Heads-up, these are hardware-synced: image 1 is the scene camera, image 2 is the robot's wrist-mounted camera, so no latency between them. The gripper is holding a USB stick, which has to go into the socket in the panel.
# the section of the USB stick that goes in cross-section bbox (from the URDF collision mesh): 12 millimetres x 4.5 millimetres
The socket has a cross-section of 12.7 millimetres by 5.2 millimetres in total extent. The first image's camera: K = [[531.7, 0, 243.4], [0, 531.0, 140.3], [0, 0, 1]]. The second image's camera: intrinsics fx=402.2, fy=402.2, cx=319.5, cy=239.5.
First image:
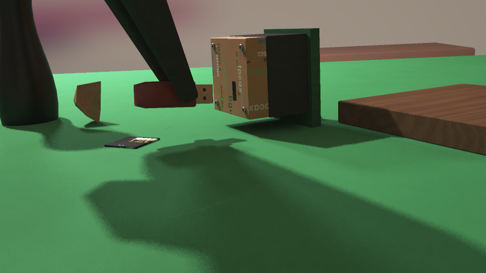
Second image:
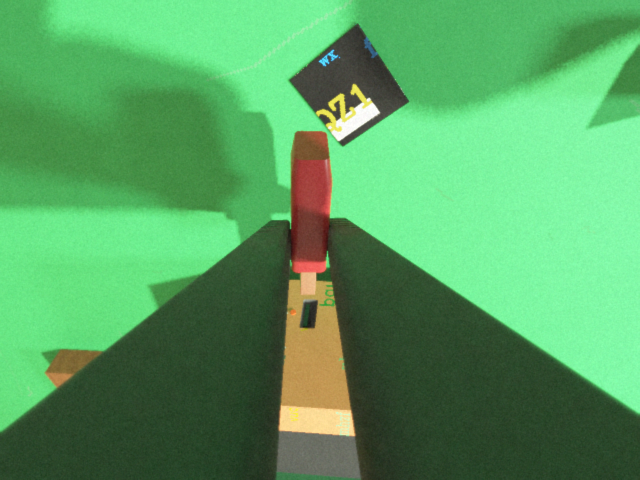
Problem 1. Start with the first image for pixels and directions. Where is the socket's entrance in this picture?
x=234, y=91

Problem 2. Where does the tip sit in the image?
x=211, y=93

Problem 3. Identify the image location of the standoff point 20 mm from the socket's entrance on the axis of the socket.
x=205, y=94

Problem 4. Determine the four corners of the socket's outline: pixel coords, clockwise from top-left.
x=231, y=81, x=235, y=81, x=236, y=101, x=233, y=100

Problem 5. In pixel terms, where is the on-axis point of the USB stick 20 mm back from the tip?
x=181, y=94

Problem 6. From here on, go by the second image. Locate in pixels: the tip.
x=307, y=280

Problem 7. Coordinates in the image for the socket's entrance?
x=309, y=313

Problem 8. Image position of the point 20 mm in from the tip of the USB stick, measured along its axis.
x=308, y=233

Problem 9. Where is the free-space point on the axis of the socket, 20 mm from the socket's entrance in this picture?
x=306, y=270

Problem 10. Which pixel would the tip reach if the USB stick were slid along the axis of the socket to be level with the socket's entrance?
x=309, y=313

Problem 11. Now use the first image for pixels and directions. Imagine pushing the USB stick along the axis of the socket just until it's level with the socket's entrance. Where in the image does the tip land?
x=234, y=91

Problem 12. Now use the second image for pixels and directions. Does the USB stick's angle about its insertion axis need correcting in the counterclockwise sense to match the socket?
No.

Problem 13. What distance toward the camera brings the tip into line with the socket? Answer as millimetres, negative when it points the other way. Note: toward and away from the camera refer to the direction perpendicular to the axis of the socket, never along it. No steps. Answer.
0.0

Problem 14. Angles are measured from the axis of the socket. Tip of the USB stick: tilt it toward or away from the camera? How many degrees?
Toward, 5°

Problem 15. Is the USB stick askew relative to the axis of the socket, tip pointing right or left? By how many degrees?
3° left

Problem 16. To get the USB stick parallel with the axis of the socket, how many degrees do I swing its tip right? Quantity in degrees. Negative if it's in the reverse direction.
+3
